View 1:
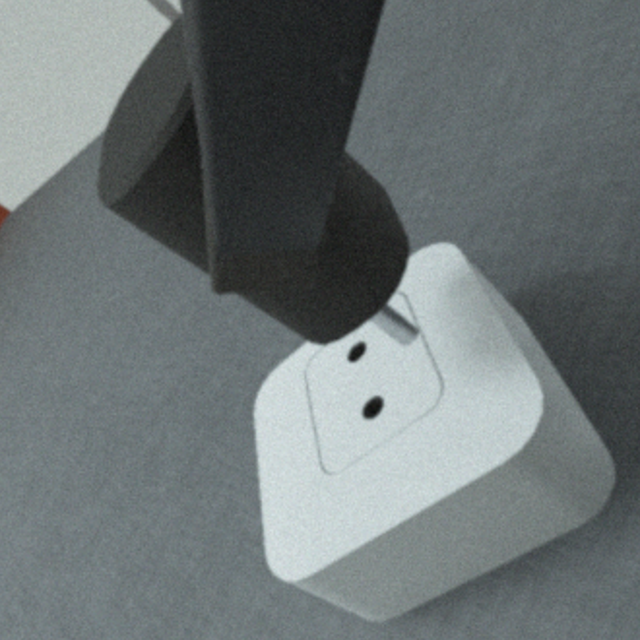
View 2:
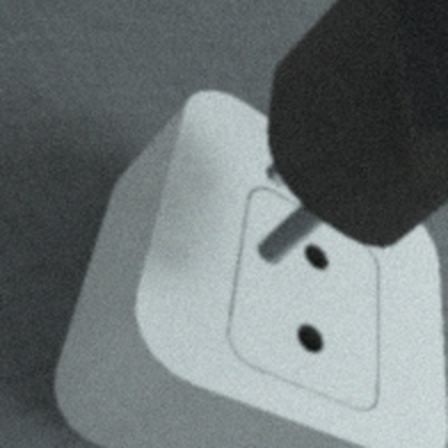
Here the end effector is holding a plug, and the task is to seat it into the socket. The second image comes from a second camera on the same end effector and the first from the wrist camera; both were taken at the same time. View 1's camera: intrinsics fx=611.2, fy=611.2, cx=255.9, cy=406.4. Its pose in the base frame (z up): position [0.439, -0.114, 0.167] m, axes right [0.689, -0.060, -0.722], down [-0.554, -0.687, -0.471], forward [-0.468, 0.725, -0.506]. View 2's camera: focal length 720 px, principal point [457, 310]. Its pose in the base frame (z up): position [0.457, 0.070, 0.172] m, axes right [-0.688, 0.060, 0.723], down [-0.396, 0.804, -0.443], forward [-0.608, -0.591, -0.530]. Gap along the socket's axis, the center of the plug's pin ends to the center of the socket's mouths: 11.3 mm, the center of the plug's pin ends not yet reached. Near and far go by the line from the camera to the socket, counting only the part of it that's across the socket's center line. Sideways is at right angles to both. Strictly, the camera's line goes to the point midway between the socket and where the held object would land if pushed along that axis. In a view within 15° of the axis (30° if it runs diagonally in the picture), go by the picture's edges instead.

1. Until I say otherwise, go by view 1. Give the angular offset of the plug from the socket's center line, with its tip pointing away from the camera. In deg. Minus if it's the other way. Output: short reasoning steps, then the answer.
If it were straight, the plug would be seen about 55° from end-on
It's seen about 50° from end-on
Its rear end leans 55 - 50 = 5° closer to the camera, so its tip points farther from the camera
=> 5
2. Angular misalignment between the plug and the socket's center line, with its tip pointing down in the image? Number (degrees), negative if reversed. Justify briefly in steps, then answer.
Tip at [397, 305]
50 mm back along its center line: [201, 146]
If it were straight, that would be at [205, 128]
The difference has a component of 17.4 px down in the image
At about 6.68 px/mm, that's 17.4 / 6.68 = 2.6 mm
Its rear end leans asin(2.6 / 50) = 3° that way, so its tip points up in the image
=> -3
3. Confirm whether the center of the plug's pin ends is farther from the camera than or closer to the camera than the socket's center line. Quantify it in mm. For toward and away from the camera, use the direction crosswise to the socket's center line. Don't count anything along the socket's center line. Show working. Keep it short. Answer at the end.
View 1: tip at [397, 305], socket at [364, 378]
View 2: tip at [270, 214], socket at [313, 296]
Let g be the gap along the axis, d the offset away from view 1's camera, and s the offset downward in view 1
s ≈ -16.0 mm
In view 1 it looks 4.1 mm out along the axis: 0.8 g + 0.6 d + 0.04 s = 4.1
In view 2 it looks 2.5 mm out along the axis: 0.76 g - 0.37 d + 0.54 s = 2.5
Solving: g = 11.2 mm, d = -7.1 mm
=> closer, 7.1 mm
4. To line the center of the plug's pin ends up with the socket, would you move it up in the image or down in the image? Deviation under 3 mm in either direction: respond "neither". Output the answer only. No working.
down
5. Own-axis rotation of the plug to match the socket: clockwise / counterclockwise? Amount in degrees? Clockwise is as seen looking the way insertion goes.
counterclockwise, 2°
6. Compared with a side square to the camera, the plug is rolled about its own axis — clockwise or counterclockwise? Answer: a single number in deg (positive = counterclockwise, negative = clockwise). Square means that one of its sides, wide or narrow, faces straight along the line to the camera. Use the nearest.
-19
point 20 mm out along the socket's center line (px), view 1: [303, 330]
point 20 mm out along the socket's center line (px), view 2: [386, 242]
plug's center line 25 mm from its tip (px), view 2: [374, 117]
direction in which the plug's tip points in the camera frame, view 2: [-0.73, 0.51, 0.46]
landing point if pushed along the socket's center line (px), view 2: [232, 248]
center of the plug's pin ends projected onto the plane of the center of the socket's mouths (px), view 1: [430, 335]
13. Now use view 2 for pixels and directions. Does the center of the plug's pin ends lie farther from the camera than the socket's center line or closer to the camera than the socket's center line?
closer
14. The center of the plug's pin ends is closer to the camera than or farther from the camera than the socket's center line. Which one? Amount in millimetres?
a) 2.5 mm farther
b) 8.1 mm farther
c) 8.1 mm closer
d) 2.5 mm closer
c
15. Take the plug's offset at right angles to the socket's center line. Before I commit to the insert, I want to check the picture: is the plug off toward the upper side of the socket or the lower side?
It's off toward the upper side in the picture.
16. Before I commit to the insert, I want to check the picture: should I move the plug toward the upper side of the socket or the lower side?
Move it toward the lower side in the picture.
